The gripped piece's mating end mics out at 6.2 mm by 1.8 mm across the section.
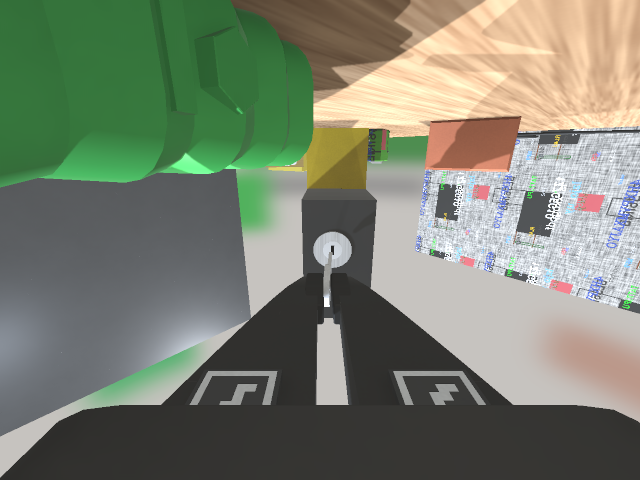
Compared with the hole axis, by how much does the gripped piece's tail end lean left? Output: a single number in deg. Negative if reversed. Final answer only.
+3.7
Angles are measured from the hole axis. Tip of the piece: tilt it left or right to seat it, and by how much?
Left by 3.7°
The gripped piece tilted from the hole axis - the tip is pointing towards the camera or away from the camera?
Towards
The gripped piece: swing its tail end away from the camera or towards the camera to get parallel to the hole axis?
Towards
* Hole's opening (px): [332, 250]
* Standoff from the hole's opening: 6.6 mm
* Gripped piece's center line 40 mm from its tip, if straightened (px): [331, 286]
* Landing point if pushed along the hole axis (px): [330, 250]
